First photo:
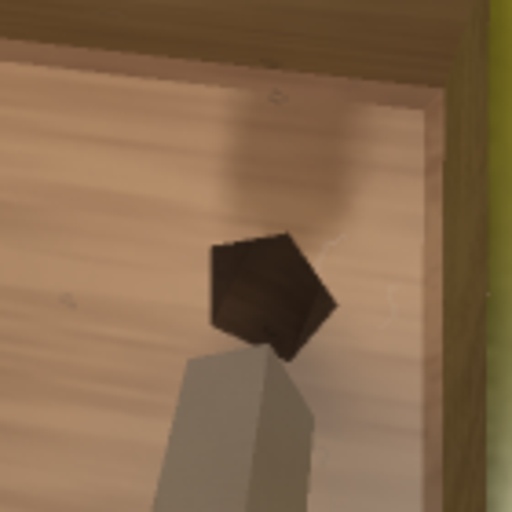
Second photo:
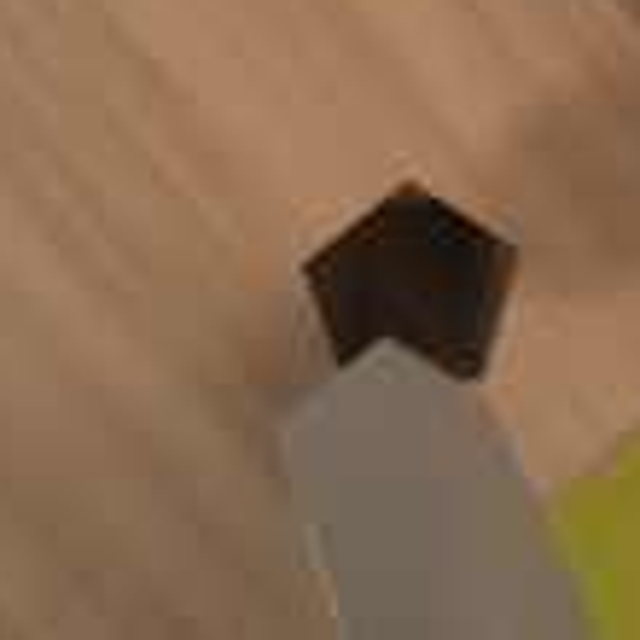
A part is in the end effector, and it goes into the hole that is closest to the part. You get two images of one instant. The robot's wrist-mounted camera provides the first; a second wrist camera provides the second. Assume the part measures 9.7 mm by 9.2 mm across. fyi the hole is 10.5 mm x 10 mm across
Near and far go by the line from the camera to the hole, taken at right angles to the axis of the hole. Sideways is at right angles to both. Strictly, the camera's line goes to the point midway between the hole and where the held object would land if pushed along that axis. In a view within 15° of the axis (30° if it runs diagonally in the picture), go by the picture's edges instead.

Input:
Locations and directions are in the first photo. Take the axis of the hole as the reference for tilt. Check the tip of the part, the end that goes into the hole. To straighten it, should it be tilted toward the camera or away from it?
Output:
Toward the camera
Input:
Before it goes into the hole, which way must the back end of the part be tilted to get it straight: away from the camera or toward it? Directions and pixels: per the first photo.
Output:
The back end must be tilted 9.6° away from the camera.
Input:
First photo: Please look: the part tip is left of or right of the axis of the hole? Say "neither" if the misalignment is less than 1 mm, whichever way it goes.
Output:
right
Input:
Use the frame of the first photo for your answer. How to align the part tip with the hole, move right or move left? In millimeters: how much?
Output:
left, 1.6 mm
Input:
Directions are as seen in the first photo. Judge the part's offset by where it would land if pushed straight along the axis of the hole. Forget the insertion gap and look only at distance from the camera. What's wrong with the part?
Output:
Too far from the camera.
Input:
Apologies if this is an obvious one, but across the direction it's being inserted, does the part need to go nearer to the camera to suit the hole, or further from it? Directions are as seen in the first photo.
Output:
nearer
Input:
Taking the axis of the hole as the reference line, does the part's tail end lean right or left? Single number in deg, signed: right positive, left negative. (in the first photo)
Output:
6.9
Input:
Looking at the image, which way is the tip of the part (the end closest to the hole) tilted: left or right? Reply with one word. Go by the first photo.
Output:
left
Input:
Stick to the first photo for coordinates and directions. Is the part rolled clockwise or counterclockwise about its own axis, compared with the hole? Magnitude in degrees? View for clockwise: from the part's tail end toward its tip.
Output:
clockwise, 3.5 degrees
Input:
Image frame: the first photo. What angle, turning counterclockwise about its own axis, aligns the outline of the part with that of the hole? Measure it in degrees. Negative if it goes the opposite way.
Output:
3.5
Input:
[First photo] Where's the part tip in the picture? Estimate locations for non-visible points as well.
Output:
(243, 404)
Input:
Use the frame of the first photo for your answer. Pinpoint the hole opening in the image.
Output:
(267, 294)
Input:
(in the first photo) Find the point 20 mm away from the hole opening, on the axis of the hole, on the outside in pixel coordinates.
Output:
(192, 458)
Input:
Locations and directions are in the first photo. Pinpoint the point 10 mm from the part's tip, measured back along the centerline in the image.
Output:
(230, 482)
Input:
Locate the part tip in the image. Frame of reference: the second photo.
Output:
(379, 440)
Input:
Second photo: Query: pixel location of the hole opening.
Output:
(412, 293)
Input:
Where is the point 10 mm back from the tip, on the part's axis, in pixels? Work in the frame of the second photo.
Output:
(432, 576)
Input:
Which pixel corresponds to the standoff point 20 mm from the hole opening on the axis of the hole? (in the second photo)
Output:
(430, 514)
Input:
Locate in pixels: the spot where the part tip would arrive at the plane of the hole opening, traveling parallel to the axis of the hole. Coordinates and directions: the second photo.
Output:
(374, 340)
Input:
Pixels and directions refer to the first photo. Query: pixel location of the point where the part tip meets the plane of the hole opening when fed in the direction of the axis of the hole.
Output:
(275, 330)
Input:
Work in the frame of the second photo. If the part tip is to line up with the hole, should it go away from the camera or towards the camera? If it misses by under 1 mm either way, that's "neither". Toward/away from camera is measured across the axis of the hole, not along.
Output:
towards
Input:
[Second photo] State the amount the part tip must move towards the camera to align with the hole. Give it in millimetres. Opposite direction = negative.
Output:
2.1
